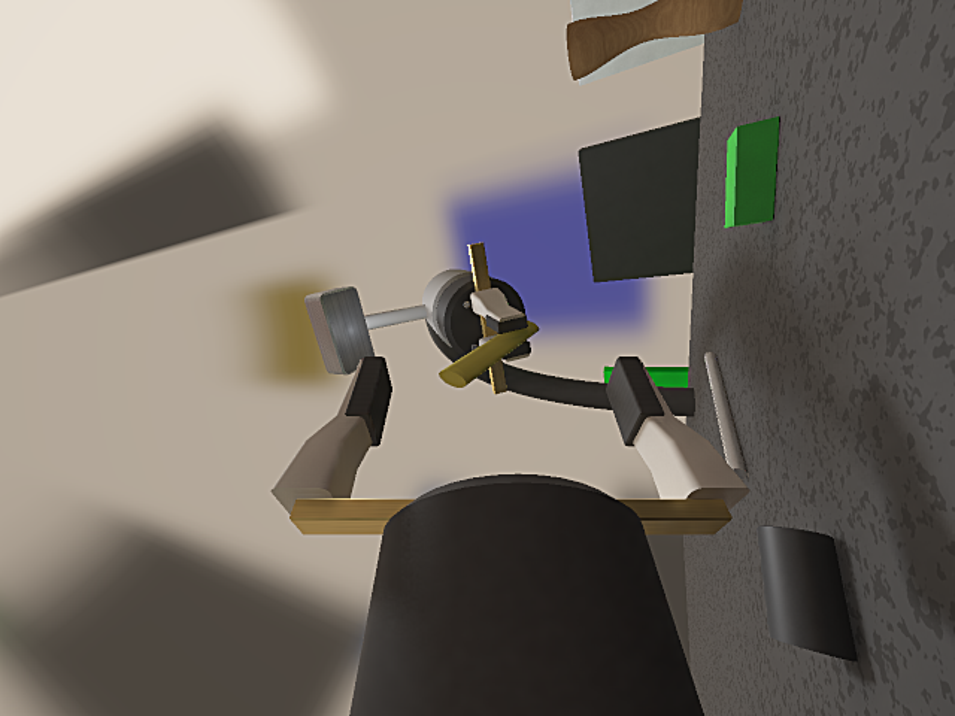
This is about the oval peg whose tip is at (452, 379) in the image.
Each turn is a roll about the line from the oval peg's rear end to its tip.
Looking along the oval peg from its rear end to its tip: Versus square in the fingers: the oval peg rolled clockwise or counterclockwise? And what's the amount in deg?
Counterclockwise, 16°
